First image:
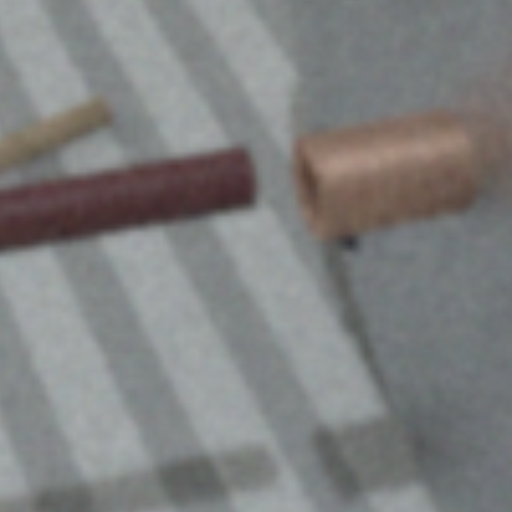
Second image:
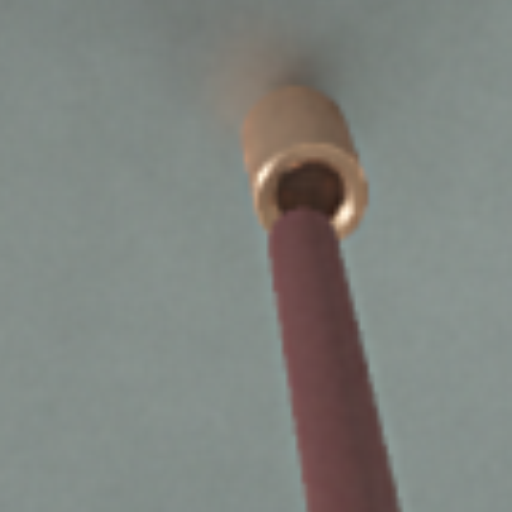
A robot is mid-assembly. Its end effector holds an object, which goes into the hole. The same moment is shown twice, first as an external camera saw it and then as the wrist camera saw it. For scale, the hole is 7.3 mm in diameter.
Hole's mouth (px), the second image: (311, 198)
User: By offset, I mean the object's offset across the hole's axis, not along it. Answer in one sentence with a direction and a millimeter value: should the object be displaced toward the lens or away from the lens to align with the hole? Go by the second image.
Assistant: It should be displaced 2 mm toward the lens.
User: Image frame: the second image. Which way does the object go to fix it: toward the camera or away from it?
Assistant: Toward the camera, 2 mm.
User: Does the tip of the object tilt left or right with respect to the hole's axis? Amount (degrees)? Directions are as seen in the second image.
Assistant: 1° right
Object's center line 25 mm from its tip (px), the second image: (324, 355)
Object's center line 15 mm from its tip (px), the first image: (116, 200)
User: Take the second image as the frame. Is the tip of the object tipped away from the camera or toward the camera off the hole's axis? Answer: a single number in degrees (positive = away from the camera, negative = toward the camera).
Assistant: 1
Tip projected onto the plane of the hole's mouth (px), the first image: (301, 166)
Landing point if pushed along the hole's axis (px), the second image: (296, 217)
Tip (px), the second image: (302, 241)
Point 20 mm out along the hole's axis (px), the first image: (131, 223)
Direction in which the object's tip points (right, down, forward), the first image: [0.97, -0.13, 0.23]
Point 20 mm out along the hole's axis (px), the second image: (335, 282)
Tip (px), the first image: (248, 177)
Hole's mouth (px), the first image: (306, 188)
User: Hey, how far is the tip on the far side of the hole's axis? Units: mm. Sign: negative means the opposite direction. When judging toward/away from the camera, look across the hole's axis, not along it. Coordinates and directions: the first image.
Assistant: 0
